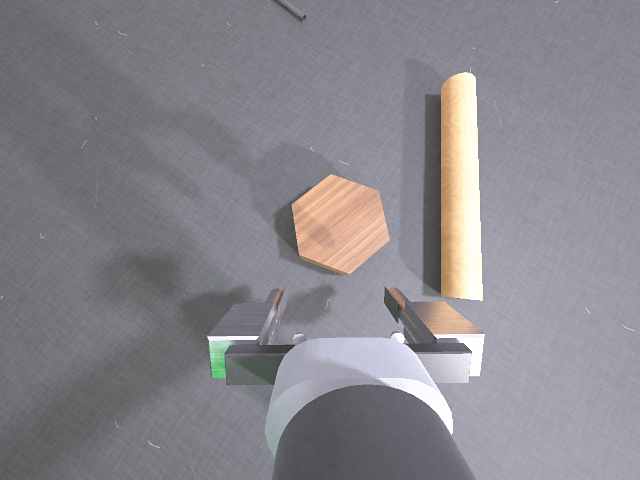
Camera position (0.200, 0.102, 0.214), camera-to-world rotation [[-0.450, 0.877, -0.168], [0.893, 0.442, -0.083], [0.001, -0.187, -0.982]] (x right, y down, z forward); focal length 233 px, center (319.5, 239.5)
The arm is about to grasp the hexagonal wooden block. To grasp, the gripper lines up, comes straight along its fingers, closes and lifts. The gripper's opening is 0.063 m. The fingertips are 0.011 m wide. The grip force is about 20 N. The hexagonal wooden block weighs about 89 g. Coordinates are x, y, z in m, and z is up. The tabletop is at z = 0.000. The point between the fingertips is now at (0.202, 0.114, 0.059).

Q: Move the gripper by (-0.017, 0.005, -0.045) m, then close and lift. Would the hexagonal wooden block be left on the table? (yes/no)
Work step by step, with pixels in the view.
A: Open fingertips: (309, 277) and (384, 276)
Their height above the table: 0.014 m
Way in: clear.
The fingers overlap it by 0.009 m from their tips.
They only catch its edge, so the first finger pushes it aside.
Answer: yes

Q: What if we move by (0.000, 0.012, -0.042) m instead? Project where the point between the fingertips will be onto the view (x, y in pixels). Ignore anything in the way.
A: (344, 299)

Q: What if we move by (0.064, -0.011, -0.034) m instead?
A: (281, 365)

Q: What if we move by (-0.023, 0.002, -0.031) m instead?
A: (348, 267)

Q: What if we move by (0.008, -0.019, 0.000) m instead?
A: (302, 292)

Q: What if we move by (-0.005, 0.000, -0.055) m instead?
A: (333, 287)

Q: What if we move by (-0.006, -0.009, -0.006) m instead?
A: (326, 281)

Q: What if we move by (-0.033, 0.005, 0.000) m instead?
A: (363, 252)
